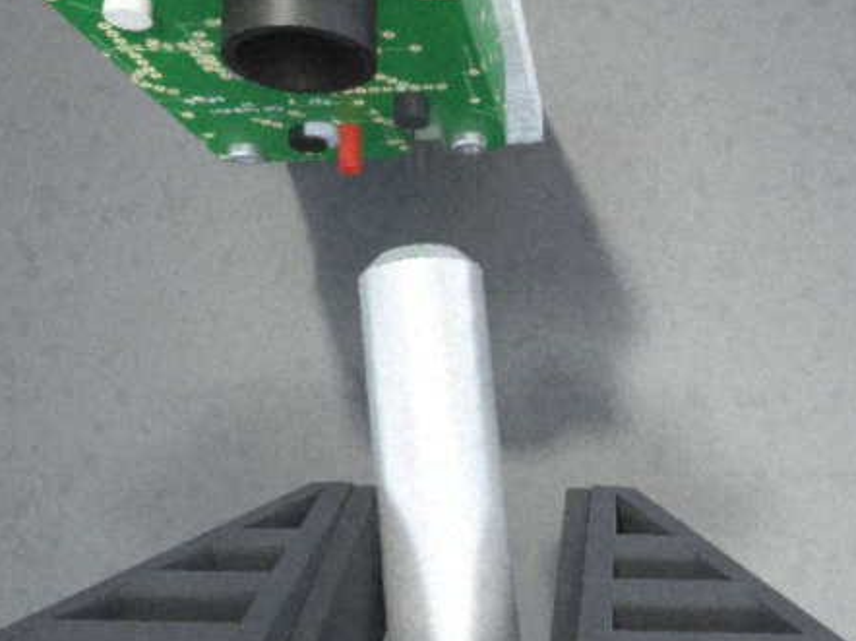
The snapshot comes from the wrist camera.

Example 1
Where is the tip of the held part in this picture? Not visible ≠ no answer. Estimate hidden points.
[419, 256]
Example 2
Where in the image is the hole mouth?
[300, 62]
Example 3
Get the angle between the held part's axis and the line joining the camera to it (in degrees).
73°
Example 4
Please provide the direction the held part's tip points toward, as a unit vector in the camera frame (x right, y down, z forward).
[-0.12, -0.98, 0.18]
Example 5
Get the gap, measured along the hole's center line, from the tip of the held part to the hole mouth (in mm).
19 mm
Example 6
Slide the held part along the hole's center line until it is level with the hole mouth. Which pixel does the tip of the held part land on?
[417, 78]
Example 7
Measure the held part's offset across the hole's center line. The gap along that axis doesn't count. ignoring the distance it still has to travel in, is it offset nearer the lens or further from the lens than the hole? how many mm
further from the lens, 2 mm
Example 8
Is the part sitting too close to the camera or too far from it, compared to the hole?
Too far
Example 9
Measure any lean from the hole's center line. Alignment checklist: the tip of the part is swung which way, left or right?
left
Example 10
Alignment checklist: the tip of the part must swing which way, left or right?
right
